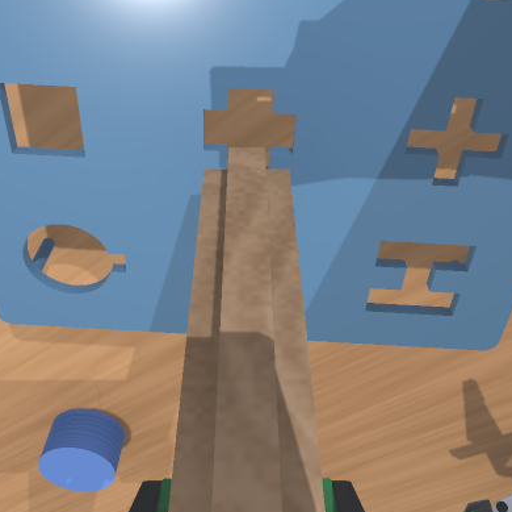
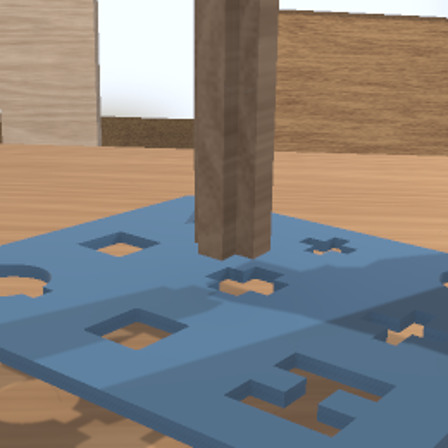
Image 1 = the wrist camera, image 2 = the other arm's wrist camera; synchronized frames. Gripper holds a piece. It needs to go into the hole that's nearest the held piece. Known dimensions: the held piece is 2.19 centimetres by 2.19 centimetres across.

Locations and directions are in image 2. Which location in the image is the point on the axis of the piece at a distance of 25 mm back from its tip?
(233, 167)
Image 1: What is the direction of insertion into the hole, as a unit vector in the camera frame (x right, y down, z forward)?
[0.04, -0.58, 0.81]
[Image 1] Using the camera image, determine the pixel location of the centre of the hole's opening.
(249, 132)
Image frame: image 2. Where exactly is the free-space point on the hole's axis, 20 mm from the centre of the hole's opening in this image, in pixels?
(248, 220)
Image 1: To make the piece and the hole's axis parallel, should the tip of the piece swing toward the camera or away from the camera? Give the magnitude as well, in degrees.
3° away
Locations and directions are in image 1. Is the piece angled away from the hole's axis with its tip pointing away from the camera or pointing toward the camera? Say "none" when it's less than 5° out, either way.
none
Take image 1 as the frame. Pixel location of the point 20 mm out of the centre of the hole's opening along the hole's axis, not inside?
(246, 169)
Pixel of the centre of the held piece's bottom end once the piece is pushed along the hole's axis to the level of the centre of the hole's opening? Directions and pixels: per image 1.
(248, 159)
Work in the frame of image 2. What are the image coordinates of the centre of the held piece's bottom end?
(232, 246)
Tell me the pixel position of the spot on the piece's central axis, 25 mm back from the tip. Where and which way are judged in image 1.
(246, 245)
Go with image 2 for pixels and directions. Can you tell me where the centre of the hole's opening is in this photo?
(246, 280)
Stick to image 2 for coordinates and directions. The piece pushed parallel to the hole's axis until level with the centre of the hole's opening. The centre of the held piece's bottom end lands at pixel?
(231, 287)
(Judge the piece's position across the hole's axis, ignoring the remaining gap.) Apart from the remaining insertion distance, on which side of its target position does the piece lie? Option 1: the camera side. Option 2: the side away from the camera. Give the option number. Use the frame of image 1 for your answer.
2
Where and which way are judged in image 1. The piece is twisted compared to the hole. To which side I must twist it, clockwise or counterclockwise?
Clockwise
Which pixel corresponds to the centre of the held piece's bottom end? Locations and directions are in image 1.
(246, 183)
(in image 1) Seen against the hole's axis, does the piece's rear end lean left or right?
right
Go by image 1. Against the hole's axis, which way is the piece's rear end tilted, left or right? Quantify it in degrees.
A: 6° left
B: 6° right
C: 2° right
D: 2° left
C
